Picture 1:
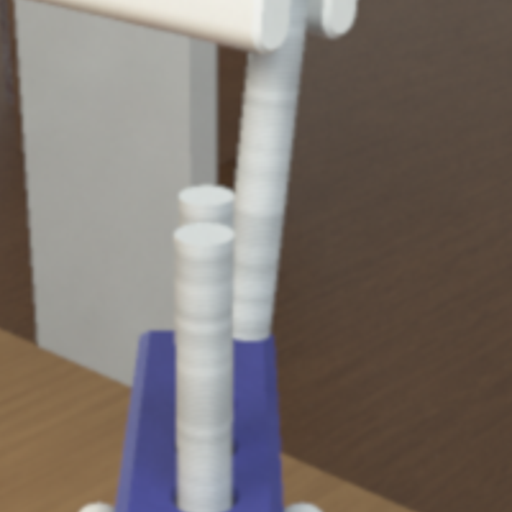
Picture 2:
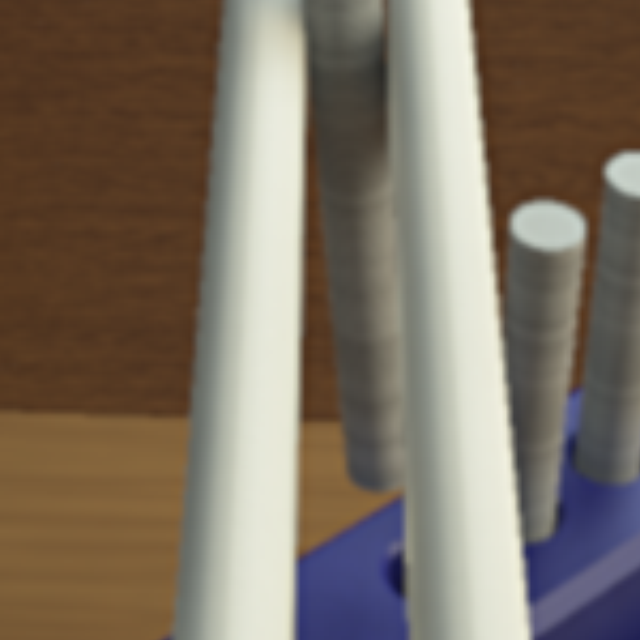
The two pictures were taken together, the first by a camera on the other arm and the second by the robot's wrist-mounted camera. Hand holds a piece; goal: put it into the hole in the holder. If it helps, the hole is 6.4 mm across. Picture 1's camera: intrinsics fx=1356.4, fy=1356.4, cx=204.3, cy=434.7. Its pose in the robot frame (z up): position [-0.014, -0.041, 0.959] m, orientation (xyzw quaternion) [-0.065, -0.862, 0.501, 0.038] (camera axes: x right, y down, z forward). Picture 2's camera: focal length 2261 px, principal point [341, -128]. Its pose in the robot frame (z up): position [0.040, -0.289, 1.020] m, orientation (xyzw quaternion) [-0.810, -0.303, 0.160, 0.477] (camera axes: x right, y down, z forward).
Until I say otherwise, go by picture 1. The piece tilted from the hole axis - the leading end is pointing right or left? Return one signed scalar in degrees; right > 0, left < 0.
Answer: -5.0
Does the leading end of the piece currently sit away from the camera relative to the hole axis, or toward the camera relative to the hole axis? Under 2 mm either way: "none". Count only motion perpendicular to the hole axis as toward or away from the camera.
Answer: none
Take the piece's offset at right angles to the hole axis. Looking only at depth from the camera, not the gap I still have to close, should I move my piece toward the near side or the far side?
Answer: Toward the near side.
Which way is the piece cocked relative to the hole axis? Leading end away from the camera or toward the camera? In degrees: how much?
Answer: 3.8 degrees toward
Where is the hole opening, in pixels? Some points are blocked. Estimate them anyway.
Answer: [208, 401]
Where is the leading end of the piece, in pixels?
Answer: [245, 331]
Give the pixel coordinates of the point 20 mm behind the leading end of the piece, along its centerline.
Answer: [263, 164]
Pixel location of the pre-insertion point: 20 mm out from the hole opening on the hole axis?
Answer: [208, 245]
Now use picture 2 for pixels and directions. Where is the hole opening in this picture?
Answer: [426, 569]
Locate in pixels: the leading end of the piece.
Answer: [381, 466]
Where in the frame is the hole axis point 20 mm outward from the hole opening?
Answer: [439, 380]
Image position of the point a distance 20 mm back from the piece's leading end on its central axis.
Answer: [364, 265]
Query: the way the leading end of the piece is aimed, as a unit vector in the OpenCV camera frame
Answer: [0.07, 0.88, 0.47]
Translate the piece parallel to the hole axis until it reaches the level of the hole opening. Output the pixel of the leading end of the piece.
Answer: [377, 545]
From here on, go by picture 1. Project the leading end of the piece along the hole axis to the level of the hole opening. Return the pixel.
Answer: [244, 396]
